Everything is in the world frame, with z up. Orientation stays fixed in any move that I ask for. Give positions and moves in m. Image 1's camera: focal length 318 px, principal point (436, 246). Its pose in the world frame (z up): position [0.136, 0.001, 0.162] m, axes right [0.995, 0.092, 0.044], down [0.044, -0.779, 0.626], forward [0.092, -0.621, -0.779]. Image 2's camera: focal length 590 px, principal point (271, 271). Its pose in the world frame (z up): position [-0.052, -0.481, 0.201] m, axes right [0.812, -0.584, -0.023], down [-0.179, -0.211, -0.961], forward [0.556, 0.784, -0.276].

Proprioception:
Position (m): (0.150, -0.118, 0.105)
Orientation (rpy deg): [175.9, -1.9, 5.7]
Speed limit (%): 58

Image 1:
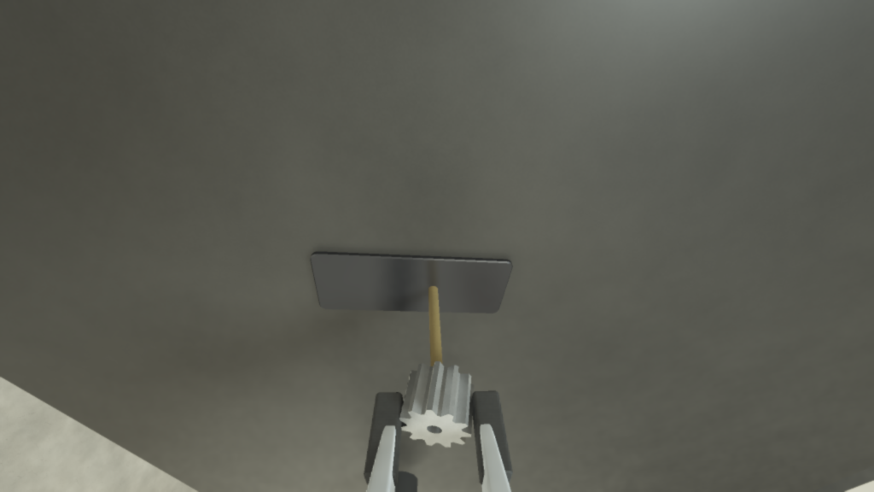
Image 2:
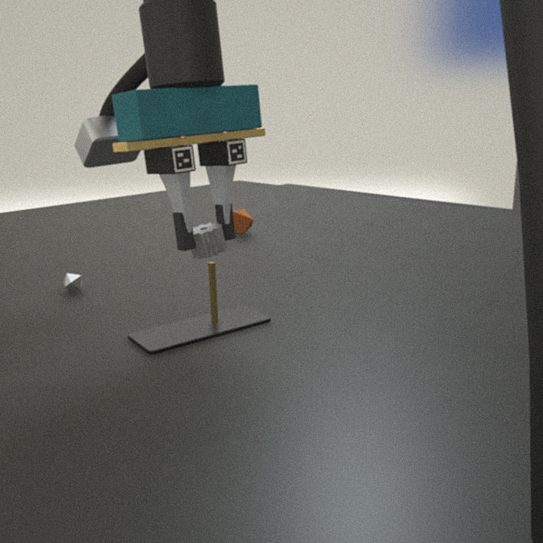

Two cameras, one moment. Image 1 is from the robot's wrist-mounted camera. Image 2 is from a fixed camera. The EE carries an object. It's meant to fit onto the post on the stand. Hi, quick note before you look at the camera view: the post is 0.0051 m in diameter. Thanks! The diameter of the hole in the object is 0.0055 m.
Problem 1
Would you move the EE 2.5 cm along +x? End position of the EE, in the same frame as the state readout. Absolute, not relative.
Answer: (0.175, -0.118, 0.105)
